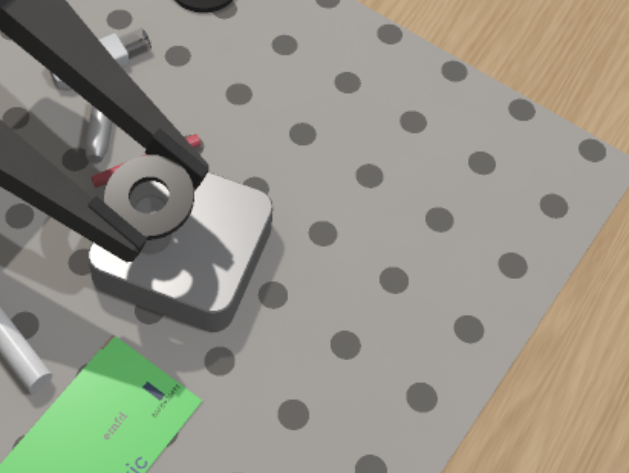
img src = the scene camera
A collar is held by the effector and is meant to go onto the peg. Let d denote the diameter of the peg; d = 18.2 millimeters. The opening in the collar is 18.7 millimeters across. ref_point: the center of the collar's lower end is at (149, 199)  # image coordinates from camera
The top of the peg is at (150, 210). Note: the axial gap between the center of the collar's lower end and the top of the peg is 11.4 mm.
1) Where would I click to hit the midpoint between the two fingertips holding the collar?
(171, 215)

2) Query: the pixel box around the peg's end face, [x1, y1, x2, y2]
[135, 197, 165, 223]

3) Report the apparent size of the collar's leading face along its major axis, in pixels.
89 px

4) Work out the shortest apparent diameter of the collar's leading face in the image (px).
79 px

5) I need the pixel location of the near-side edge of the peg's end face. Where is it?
(151, 223)

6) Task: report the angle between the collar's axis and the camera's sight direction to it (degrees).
27°

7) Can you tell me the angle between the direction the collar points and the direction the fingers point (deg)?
74°

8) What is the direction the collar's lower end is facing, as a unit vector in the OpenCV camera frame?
[0.03, 0.55, 0.84]

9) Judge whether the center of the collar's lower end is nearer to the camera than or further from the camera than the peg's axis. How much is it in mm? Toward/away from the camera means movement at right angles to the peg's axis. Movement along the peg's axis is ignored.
nearer, 0.9 mm

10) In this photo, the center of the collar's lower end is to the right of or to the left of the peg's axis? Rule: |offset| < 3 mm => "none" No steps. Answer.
none

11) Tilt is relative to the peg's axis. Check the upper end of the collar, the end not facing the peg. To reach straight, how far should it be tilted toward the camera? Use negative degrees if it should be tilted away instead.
-4°

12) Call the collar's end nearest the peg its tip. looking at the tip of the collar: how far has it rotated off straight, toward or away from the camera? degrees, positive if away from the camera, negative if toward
+4°

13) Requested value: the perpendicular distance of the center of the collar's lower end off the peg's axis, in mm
0.9 mm
